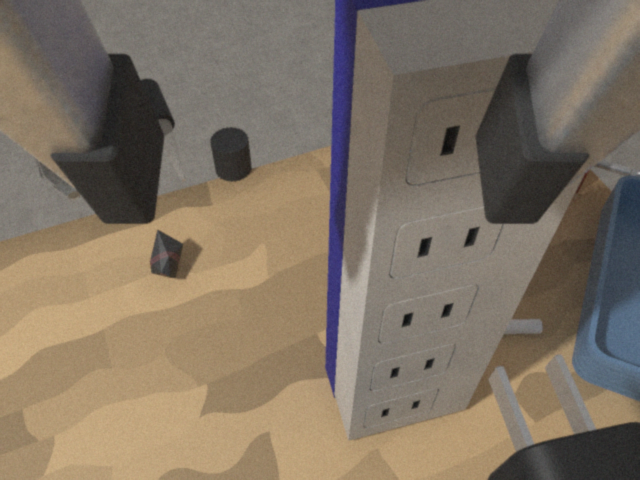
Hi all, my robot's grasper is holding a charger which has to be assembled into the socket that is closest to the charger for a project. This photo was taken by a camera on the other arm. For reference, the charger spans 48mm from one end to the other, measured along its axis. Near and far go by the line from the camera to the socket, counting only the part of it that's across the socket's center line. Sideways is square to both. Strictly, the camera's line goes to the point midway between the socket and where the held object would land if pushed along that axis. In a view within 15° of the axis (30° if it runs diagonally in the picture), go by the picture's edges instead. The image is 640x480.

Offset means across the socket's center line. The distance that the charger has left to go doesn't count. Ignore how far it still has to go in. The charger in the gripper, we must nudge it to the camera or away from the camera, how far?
Away from the camera, 5.7 mm.
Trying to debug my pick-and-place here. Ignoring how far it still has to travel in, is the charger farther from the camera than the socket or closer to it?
Closer
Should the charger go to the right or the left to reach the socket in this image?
The left
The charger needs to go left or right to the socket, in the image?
Left
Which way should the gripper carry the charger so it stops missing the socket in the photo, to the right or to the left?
It should carry it to the left.
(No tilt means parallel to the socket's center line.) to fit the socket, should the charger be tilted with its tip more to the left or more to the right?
left
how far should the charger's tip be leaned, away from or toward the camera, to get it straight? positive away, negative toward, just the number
+2°
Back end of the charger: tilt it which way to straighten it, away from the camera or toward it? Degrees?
Toward the camera, 2°
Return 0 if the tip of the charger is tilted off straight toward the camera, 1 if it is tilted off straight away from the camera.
0
